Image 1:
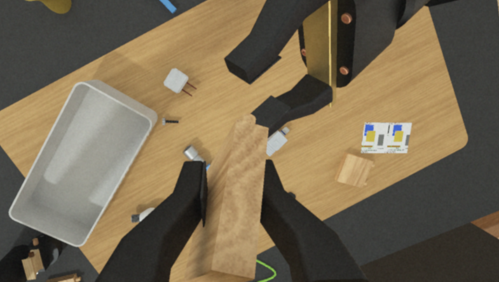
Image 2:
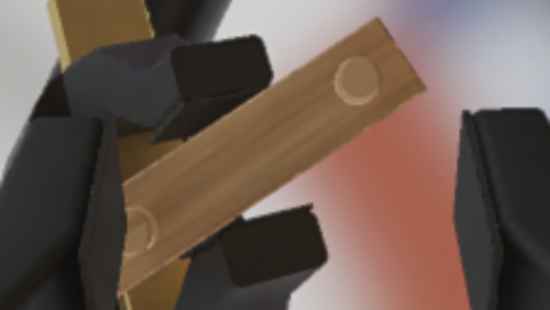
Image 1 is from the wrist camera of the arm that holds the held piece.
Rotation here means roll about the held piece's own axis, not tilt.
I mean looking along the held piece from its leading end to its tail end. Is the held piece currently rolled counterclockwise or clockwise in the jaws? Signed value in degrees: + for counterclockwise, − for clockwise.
17
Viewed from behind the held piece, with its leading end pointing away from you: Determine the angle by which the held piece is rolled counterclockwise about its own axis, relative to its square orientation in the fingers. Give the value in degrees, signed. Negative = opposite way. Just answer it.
-17
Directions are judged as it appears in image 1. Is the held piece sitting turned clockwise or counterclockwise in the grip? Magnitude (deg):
Clockwise, 17°
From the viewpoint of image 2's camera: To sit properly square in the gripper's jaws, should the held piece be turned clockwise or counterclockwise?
Clockwise
